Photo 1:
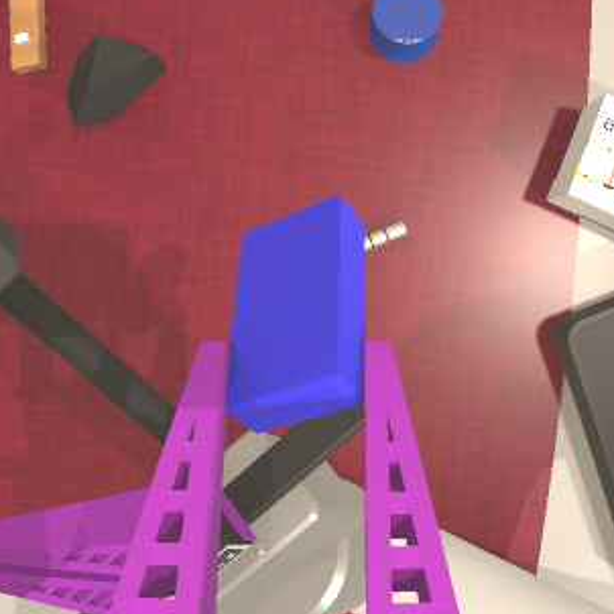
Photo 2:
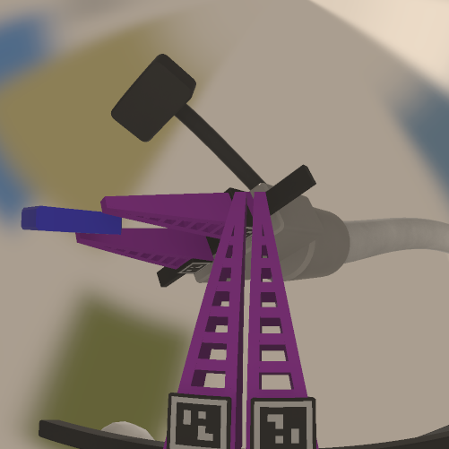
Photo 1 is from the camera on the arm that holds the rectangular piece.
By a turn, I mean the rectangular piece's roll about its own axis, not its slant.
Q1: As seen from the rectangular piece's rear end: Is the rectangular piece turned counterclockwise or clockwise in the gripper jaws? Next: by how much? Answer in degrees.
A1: 29 degrees counterclockwise
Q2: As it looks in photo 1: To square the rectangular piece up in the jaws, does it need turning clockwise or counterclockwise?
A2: Clockwise
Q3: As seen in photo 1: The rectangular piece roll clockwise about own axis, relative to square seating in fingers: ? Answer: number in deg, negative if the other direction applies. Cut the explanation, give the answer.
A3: -29
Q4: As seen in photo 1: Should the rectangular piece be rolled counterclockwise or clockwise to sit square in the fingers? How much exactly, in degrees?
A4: 29 degrees clockwise
